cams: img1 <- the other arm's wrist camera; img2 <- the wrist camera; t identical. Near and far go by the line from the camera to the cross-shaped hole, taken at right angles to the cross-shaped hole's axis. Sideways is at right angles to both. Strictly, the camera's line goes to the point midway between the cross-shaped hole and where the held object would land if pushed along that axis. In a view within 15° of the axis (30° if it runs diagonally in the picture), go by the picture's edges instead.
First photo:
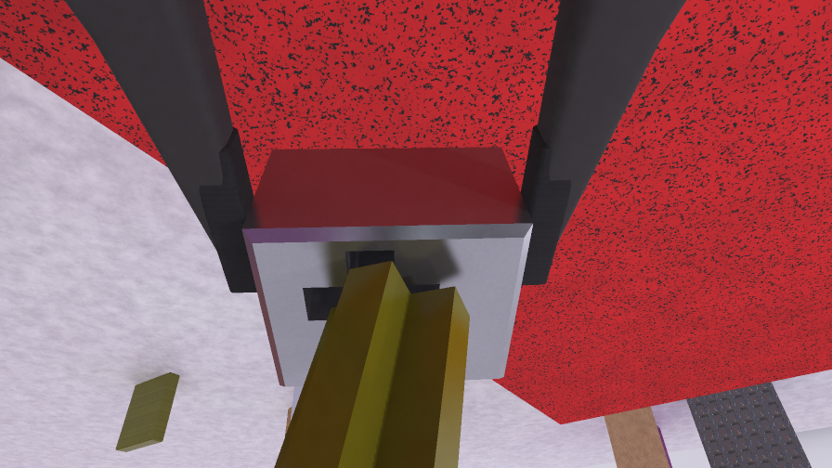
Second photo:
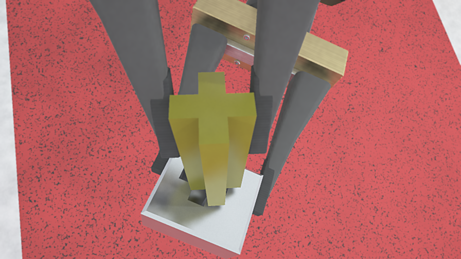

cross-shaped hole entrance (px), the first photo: (372, 302)
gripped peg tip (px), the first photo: (399, 312)
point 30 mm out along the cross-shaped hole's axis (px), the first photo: (369, 429)
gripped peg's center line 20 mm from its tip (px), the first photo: (380, 397)
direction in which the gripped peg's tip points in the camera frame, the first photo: [0.14, -0.65, 0.75]
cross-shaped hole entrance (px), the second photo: (205, 180)
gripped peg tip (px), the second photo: (215, 180)
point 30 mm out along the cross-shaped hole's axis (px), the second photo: (215, 161)
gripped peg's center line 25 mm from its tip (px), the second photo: (215, 164)
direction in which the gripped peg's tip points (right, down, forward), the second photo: [-0.04, 0.48, 0.88]
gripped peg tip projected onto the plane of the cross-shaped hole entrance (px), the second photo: (214, 183)
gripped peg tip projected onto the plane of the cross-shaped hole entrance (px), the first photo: (398, 299)

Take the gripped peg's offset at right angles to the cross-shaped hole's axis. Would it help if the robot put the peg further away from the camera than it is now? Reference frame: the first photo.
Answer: Yes

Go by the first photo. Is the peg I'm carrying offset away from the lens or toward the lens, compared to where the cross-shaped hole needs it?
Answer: It's offset toward the lens.

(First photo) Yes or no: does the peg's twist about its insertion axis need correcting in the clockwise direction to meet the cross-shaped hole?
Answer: Yes

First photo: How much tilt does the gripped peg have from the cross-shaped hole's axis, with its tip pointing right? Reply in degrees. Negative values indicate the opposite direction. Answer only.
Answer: +11

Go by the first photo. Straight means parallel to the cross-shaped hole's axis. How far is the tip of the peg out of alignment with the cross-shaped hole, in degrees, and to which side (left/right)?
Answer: 11 degrees, right

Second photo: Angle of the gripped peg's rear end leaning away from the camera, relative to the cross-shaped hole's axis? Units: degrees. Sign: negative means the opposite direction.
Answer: -6

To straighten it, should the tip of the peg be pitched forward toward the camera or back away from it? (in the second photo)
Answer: The tip should be pitched forward toward the camera.
